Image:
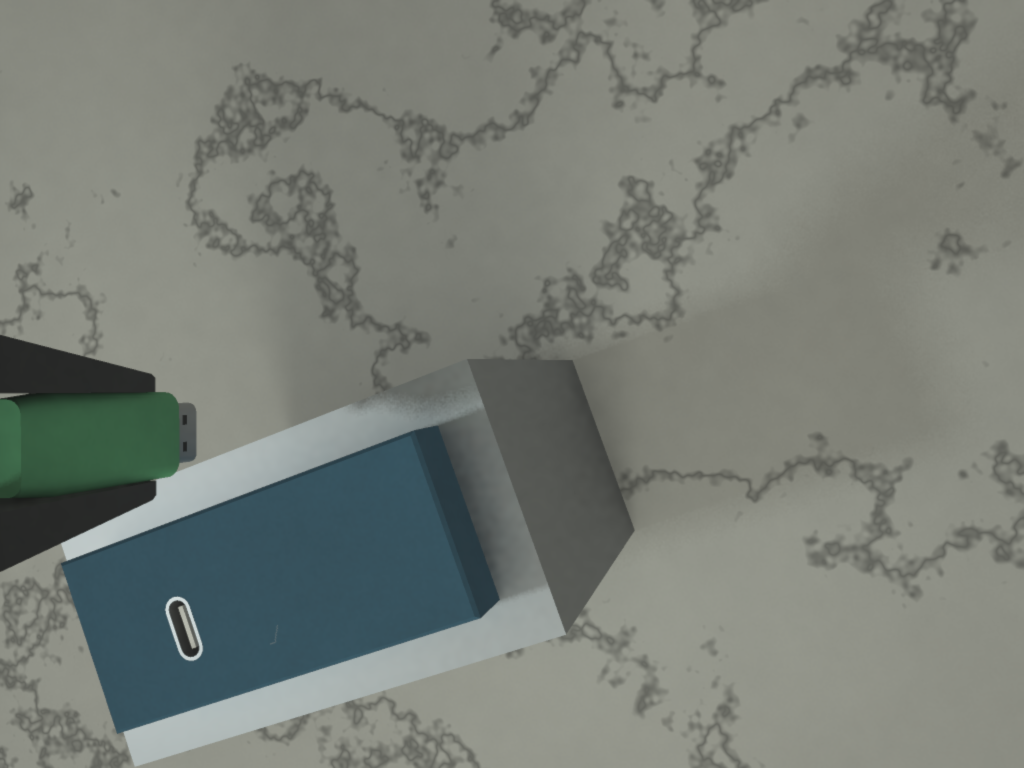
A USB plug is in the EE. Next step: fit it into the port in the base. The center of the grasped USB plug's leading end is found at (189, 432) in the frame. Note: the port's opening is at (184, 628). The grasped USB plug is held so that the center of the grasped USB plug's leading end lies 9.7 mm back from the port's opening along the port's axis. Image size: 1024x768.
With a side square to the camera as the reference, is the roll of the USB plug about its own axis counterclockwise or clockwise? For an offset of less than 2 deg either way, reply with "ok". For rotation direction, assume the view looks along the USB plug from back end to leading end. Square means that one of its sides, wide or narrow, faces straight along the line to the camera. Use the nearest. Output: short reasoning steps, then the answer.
Across its leading end, its midline runs from (188, 402) to (189, 461)
Square to the camera, that would run from (186, 403) to (191, 461)
So it's rolled about 5° clockwise
So: Clockwise
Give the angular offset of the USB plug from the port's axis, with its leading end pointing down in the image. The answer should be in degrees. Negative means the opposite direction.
1
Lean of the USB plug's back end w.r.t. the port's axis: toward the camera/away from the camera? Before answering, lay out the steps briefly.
If it were straight, the USB plug would be seen about 33° from end-on
It's seen about 30° from end-on
Its back end leans 33 - 30 = 3° toward the camera, so its leading end points away from the camera
So: Toward
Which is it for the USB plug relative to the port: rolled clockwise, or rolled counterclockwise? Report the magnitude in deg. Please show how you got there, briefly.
Across its leading end, its midline runs from (188, 402) to (189, 461)
Matched to the port, that would run from (179, 404) to (198, 459)
So it's rolled about 20° clockwise
So: 20 deg clockwise
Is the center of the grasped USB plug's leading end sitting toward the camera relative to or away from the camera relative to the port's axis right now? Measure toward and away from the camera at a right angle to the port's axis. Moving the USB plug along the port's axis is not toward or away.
Toward
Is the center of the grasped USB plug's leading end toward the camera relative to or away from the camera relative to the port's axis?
Toward
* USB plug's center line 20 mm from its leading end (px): (101, 439)
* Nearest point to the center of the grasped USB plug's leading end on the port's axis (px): (145, 646)
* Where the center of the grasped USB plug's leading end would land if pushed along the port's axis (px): (225, 427)
